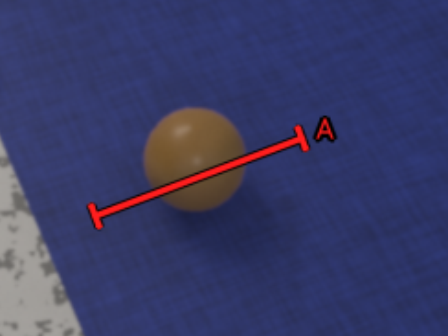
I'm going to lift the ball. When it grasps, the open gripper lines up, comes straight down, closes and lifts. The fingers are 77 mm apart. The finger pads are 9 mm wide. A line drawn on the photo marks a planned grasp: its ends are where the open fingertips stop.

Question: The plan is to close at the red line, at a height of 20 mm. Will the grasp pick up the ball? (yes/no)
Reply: yes
